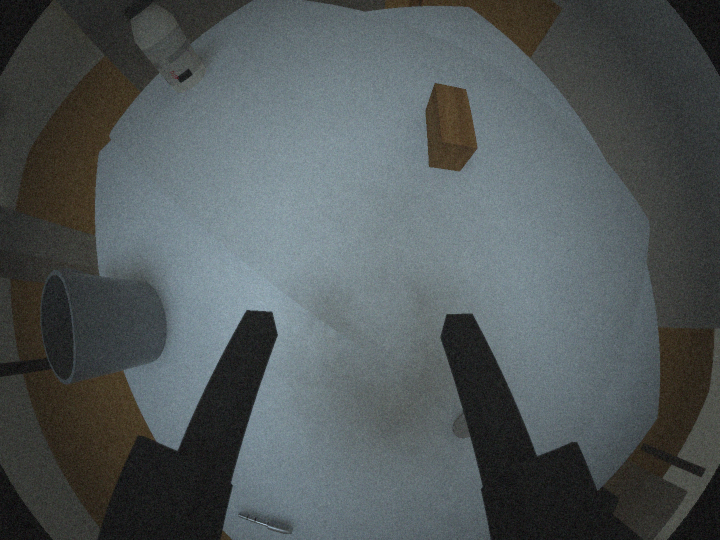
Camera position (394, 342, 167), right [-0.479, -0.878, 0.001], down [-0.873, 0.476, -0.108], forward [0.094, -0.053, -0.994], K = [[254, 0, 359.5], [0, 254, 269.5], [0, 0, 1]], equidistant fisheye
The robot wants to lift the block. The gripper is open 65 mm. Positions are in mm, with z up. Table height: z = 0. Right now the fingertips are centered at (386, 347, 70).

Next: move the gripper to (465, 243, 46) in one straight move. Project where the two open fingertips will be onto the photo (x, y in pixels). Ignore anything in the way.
(394, 110) and (491, 124)

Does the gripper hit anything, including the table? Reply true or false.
false

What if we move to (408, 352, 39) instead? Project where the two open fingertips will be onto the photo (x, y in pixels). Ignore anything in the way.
(268, 280) and (393, 283)

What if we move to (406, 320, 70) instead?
(312, 242) and (471, 246)
